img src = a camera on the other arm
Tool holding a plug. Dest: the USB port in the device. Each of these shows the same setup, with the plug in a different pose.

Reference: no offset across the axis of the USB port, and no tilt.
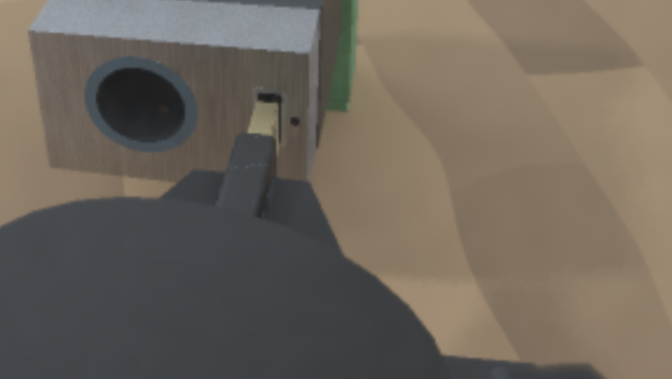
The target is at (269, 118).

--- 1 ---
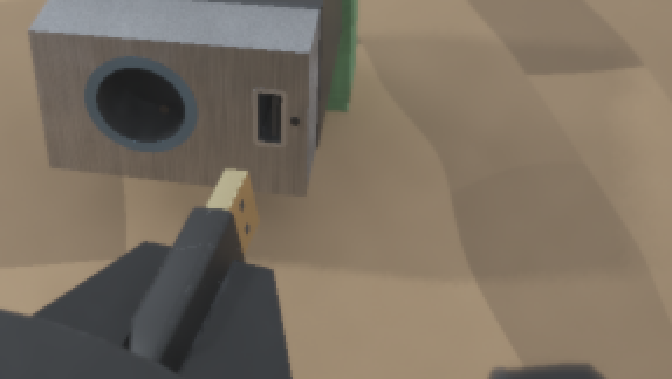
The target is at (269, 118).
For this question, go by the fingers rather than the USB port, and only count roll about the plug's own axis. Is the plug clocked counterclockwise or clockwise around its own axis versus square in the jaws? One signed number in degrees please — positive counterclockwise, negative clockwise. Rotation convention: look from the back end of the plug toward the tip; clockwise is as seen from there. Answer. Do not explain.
10

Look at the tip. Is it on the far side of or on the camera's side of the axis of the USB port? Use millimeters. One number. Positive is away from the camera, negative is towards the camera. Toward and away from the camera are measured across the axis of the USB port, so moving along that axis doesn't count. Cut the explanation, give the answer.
-3.2

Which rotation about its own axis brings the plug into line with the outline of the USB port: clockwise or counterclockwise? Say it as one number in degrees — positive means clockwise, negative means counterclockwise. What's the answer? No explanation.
10

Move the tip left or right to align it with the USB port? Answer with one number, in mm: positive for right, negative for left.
0.9

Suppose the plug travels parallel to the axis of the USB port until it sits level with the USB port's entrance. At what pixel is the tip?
(268, 104)

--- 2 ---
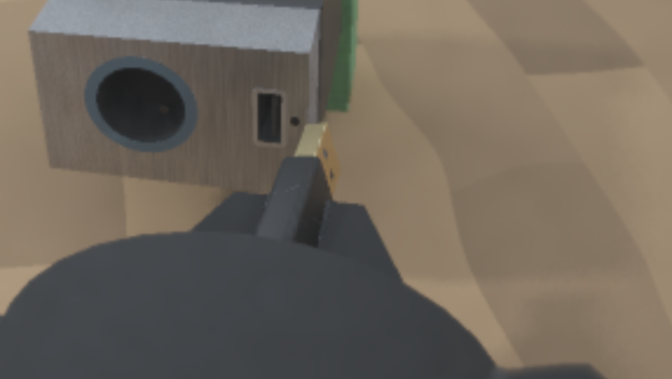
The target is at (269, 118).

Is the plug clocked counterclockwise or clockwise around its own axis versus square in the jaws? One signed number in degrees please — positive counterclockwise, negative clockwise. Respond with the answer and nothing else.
16

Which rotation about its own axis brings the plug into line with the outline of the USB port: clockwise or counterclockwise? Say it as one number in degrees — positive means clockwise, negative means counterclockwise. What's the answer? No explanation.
16

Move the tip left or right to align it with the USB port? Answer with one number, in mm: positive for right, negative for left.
-11.8

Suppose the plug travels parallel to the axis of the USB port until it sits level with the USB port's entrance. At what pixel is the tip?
(326, 131)

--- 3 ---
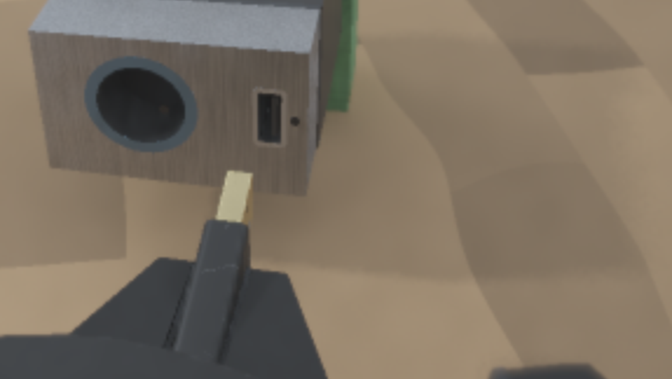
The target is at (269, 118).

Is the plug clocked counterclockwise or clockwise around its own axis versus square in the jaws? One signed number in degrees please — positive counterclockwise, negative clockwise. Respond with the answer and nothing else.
-1

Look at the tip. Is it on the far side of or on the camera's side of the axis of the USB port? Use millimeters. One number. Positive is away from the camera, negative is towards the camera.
-2.7

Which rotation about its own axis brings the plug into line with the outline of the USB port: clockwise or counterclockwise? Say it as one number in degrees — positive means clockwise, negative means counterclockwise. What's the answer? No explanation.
-1

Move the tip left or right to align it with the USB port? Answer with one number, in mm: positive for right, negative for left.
1.4

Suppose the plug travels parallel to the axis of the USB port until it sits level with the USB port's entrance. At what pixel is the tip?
(265, 106)

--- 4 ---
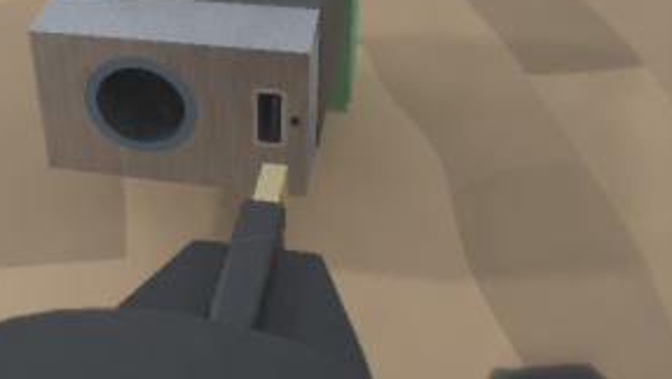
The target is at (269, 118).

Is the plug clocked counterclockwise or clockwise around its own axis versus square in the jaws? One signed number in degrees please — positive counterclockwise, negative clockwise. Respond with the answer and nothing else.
0

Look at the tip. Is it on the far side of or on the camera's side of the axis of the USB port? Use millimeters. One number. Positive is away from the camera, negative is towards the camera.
-2.0

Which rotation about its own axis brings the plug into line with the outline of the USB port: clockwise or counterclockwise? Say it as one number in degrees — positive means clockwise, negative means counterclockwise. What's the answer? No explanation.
0

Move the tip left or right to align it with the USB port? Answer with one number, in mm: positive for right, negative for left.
-4.5

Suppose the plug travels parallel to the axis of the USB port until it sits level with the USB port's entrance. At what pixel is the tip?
(293, 116)

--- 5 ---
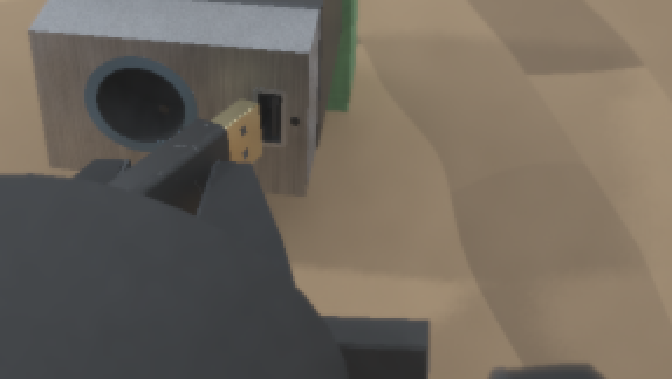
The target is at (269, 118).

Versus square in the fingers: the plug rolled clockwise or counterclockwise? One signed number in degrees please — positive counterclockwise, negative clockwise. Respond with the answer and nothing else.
-1

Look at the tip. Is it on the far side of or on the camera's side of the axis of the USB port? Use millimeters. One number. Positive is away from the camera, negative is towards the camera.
0.8

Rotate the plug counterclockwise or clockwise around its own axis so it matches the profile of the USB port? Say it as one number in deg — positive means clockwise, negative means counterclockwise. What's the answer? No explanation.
6

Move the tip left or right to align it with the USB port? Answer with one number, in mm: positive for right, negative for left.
3.0

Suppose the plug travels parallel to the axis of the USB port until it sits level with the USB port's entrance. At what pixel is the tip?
(254, 117)

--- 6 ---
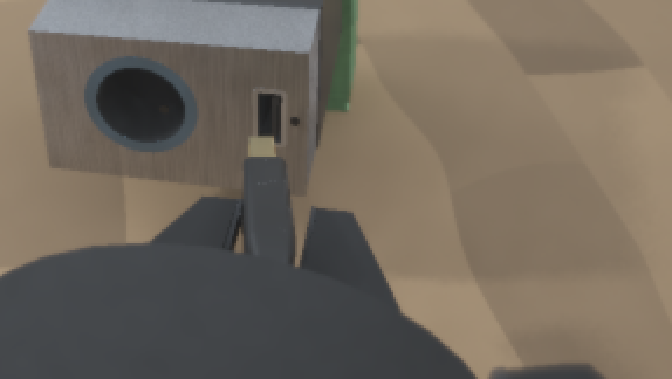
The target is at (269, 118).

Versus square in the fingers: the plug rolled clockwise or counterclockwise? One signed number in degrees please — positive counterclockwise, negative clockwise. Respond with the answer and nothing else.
1

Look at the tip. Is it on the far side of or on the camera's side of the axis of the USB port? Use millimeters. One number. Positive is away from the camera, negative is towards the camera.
-2.0

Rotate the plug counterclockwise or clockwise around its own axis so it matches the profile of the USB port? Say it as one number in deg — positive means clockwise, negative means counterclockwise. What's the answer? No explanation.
0

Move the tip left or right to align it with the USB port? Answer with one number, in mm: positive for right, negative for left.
-0.8

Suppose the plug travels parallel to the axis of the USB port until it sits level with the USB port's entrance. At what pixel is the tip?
(275, 111)

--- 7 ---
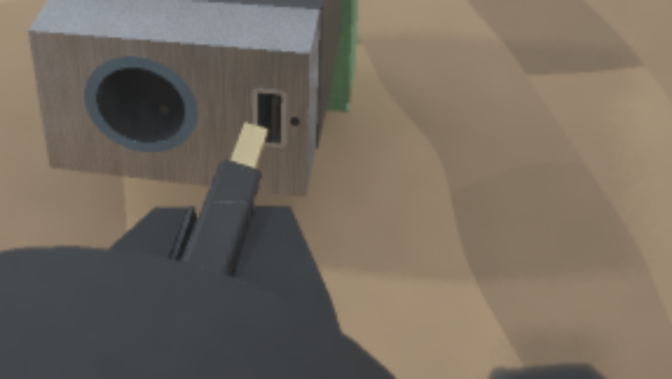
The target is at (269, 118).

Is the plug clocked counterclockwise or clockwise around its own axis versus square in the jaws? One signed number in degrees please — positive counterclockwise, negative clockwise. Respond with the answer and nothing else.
-21

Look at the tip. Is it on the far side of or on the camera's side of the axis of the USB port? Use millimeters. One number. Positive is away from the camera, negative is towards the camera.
-6.2

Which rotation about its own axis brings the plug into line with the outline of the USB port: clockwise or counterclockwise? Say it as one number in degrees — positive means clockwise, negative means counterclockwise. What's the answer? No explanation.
-12

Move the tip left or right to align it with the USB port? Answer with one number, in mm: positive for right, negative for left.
2.0

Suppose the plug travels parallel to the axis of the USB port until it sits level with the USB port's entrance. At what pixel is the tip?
(266, 91)
